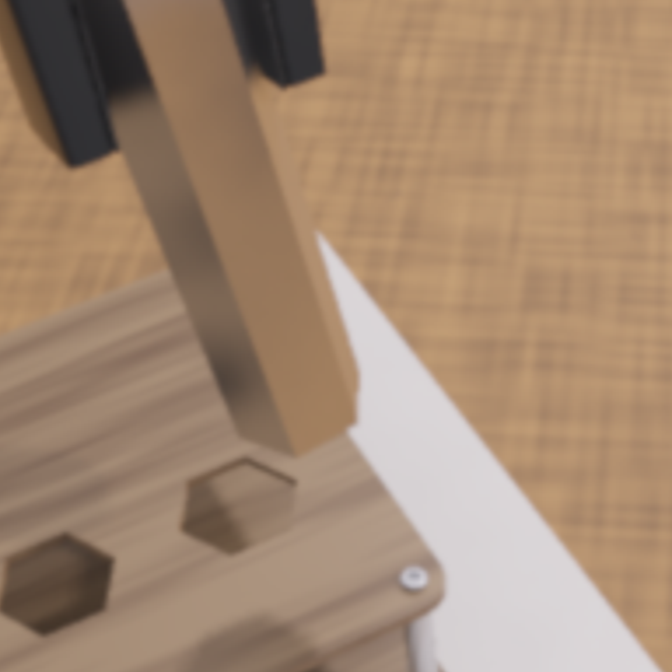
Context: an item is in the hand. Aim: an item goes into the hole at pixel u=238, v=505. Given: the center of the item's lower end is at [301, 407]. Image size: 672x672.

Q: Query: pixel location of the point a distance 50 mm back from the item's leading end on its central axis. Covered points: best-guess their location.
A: [212, 163]

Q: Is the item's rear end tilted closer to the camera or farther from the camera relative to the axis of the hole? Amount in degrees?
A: closer, 3°

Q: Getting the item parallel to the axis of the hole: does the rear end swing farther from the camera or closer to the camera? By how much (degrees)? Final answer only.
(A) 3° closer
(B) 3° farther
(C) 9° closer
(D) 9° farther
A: B

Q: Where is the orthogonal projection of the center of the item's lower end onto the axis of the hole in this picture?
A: [211, 377]

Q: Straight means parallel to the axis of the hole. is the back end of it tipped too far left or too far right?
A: left

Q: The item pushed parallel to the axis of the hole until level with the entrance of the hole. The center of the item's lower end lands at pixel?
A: [321, 535]

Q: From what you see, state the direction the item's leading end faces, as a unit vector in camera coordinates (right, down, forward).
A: [0.17, 0.61, 0.77]

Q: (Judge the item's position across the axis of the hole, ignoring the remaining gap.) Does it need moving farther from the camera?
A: Yes.
